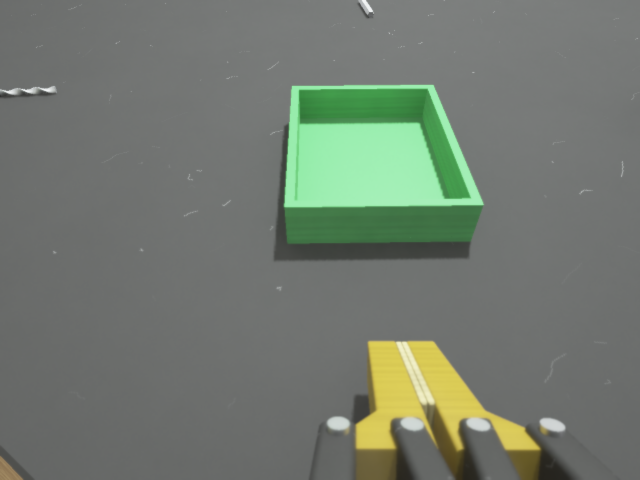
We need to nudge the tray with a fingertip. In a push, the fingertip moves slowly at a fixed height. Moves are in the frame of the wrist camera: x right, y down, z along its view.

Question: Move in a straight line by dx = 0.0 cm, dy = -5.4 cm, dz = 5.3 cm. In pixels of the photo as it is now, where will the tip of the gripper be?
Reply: [378, 205]

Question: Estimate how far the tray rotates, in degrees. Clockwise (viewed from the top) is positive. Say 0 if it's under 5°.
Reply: 0
